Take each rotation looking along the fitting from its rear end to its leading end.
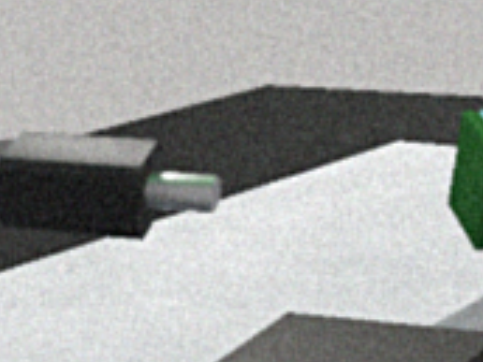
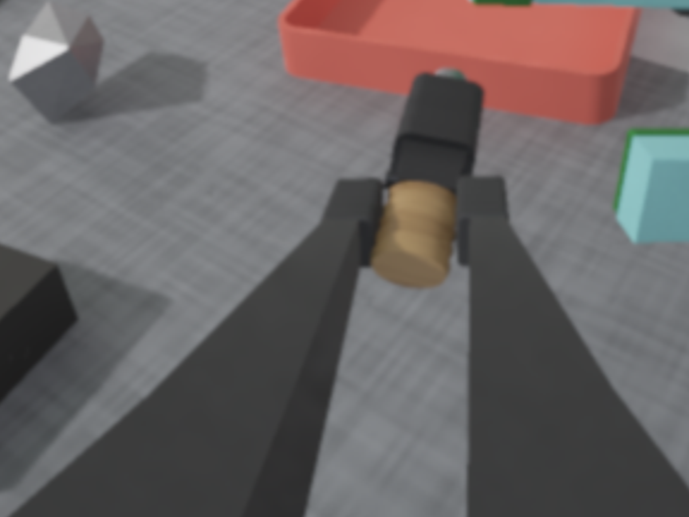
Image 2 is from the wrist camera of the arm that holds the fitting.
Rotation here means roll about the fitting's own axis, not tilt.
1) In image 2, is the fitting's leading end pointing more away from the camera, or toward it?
Away

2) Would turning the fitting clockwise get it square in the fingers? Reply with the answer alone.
No

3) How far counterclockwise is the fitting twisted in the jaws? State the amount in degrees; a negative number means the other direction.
-10.8
